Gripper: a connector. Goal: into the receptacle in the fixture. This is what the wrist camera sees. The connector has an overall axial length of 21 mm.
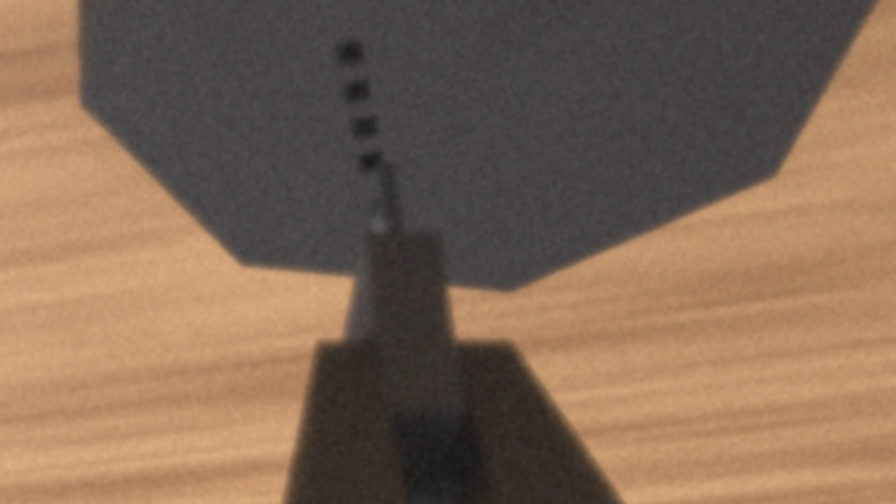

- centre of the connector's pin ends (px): x=373, y=225
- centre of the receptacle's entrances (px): x=362, y=109
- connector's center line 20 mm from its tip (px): x=402, y=474
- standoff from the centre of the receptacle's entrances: 10 mm
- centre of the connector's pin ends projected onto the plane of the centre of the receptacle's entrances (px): x=357, y=123
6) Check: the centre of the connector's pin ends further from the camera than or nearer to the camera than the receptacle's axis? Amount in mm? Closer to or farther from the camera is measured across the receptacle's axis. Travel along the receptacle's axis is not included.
further, 1 mm
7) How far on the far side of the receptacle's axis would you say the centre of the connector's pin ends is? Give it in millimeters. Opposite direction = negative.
1
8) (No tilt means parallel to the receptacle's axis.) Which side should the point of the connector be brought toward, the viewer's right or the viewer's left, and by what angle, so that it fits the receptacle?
The viewer's left, 2°
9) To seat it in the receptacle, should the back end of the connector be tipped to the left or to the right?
right
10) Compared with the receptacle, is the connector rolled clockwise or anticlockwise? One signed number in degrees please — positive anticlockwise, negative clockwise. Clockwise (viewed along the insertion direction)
-16
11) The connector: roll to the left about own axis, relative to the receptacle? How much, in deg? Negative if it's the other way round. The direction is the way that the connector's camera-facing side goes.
-16
